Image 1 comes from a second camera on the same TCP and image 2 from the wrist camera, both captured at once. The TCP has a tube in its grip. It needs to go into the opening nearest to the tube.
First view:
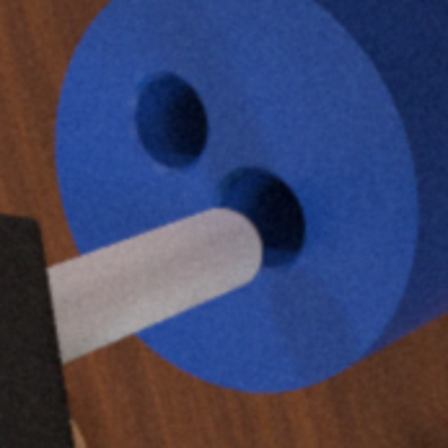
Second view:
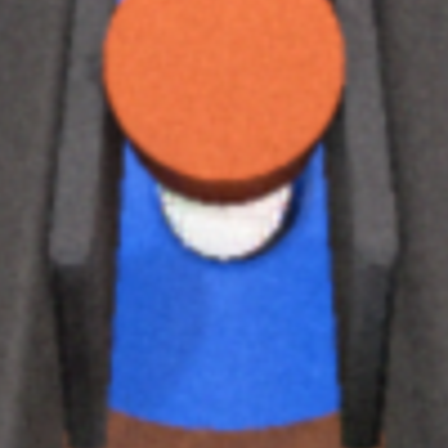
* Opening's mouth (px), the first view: (256, 221)
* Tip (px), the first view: (230, 245)
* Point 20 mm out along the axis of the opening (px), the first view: (147, 263)
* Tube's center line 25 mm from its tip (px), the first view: (82, 304)
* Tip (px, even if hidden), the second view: (224, 196)
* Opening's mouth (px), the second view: (230, 186)
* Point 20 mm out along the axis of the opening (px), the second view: (231, 153)
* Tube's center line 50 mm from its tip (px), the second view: (224, 82)
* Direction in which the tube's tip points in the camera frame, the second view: [0.00, 0.31, 0.95]
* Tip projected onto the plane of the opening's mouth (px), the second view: (224, 205)
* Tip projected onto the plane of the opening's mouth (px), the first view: (265, 231)

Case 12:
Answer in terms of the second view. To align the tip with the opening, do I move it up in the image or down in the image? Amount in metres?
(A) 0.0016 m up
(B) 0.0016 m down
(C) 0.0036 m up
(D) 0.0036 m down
A

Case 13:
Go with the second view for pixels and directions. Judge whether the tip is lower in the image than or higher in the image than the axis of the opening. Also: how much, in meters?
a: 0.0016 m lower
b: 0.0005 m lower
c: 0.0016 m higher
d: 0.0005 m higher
a
